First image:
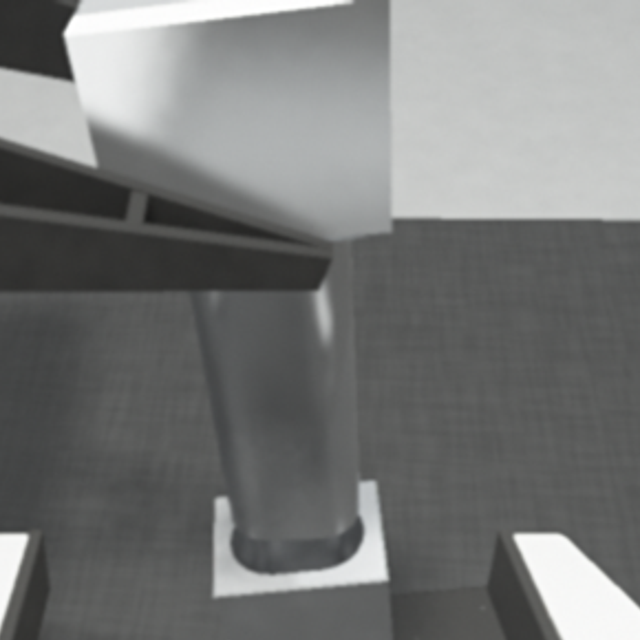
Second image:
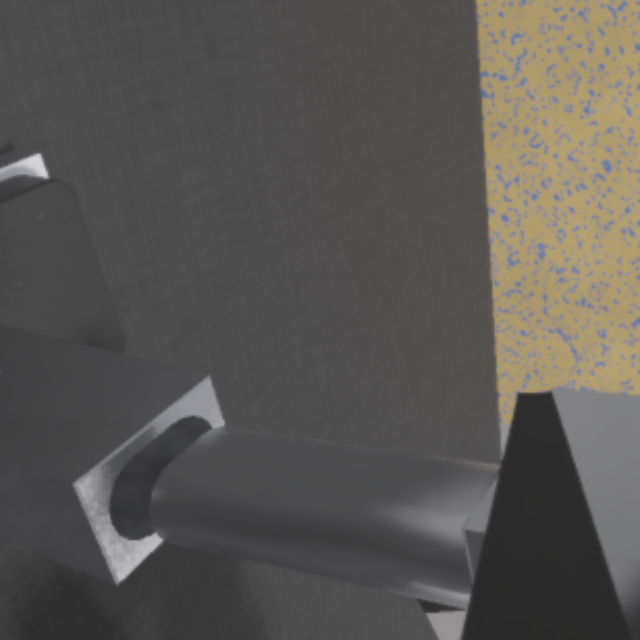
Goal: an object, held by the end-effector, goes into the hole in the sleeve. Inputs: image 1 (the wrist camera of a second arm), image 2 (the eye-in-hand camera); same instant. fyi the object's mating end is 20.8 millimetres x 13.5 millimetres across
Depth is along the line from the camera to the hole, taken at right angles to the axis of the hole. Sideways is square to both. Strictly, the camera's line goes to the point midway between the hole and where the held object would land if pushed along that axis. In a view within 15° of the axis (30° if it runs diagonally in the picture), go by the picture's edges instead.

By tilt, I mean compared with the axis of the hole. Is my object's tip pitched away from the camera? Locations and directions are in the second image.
Yes.
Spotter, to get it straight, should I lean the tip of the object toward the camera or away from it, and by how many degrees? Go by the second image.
Toward the camera, 2.5°
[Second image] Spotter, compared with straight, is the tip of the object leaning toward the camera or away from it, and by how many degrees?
Away from the camera, 2.5°
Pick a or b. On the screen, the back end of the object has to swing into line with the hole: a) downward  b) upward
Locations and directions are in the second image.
a
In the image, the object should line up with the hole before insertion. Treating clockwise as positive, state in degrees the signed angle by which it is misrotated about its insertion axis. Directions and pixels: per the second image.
+2.9°
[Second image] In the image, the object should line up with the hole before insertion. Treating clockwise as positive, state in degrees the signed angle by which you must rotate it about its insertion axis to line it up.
-2.9°
